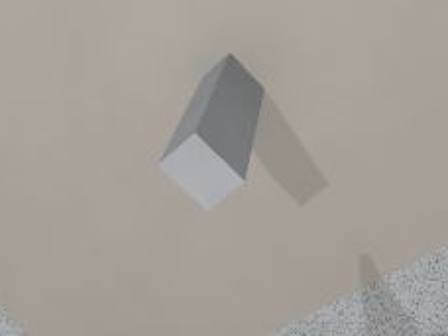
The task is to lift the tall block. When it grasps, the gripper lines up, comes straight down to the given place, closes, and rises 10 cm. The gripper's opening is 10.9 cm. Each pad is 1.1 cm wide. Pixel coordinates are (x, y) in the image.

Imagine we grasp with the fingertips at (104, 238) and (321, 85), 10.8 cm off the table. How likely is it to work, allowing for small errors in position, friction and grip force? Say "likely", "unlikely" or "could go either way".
could go either way
